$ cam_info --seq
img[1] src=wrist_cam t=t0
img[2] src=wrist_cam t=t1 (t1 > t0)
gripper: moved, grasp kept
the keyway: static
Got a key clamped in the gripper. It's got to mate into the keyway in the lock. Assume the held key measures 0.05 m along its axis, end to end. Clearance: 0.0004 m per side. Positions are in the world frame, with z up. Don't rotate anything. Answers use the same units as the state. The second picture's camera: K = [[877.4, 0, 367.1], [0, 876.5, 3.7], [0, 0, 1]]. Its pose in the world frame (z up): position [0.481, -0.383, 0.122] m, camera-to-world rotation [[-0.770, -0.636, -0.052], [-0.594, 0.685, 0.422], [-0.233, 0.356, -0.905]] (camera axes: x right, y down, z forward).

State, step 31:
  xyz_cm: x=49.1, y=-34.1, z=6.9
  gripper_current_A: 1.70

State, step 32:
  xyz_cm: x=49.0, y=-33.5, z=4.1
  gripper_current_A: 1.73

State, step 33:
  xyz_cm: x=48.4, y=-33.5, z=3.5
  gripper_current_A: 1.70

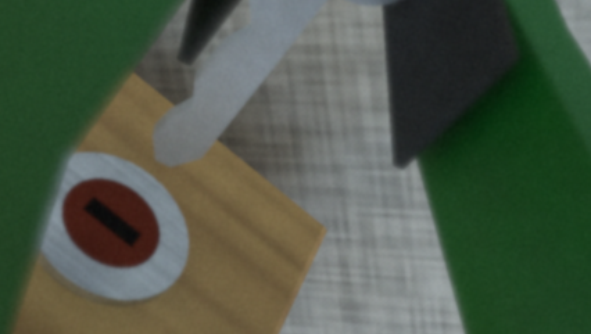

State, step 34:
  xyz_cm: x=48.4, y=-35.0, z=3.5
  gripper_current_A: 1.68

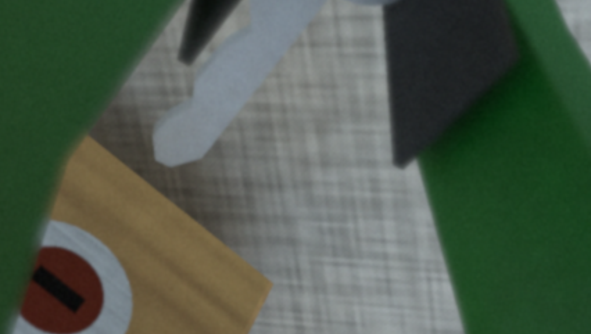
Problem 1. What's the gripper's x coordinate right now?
48.4 cm
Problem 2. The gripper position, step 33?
x=48.4, y=-33.5, z=3.5
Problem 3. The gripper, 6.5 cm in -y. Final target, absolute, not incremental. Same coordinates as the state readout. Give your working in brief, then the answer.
Now at x=48.4, y=-35.0, z=3.5
Move by x=0.0, y=-6.5, z=0.0
x: 48.4 + 0.0 = 48.4
y: -35.0 - 6.5 = -41.5
z: 3.5 + 0.0 = 3.5
Answer: x=48.4, y=-41.5, z=3.5
